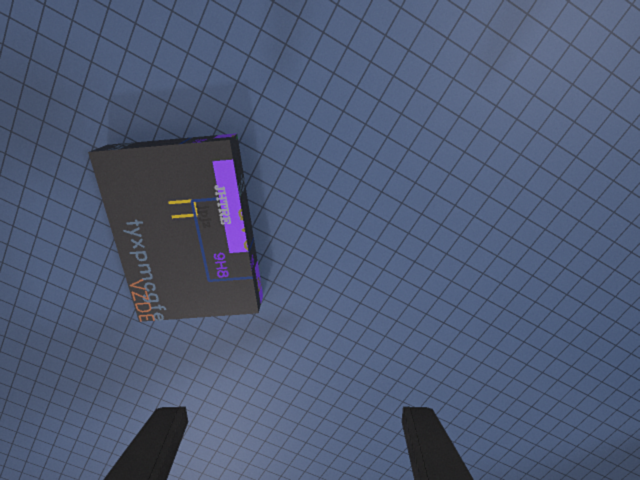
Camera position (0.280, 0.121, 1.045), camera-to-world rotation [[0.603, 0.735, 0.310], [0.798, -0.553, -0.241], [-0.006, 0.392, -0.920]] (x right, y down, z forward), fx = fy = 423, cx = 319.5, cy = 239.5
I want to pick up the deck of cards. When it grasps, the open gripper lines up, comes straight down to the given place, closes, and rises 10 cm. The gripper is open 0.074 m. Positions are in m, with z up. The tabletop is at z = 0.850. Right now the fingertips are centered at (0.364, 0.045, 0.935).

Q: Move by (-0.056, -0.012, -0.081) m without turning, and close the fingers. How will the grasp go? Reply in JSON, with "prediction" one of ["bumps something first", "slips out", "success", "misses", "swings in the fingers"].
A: {"prediction": "bumps something first"}

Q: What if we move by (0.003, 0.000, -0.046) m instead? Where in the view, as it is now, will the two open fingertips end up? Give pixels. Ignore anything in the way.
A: (222, 338) and (387, 338)

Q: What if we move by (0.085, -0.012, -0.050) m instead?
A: (311, 448) and (453, 448)

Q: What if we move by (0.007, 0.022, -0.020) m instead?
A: (257, 357) and (451, 357)

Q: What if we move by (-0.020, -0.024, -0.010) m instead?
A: (109, 390) and (312, 390)
